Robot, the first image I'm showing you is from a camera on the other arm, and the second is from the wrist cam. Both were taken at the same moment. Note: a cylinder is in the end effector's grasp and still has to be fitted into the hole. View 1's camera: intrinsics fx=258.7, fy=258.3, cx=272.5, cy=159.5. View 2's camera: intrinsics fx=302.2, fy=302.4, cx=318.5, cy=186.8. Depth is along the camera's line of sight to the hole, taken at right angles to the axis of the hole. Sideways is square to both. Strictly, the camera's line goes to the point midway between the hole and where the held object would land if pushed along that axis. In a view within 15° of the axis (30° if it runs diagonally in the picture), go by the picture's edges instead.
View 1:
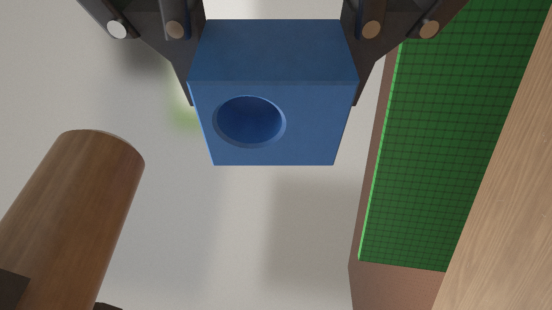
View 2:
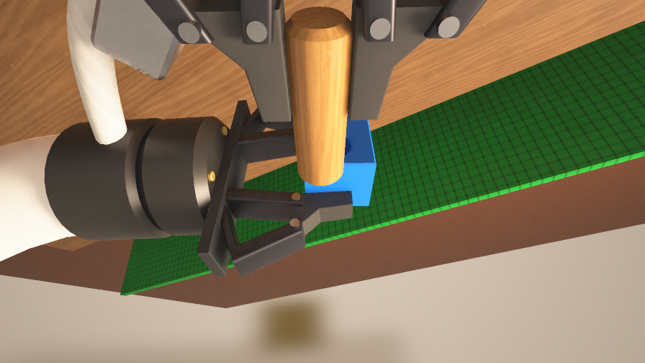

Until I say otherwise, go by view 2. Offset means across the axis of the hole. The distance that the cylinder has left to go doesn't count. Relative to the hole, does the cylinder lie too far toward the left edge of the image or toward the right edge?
It lies too far toward the left edge.

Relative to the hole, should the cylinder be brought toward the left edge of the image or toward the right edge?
It should be brought toward the right edge.

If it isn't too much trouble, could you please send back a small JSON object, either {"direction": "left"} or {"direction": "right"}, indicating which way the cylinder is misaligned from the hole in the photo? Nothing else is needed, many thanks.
{"direction": "left"}

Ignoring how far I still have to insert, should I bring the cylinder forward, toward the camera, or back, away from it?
I should bring it back.

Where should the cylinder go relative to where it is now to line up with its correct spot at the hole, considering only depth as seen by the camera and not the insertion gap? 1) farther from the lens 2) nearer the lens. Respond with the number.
1
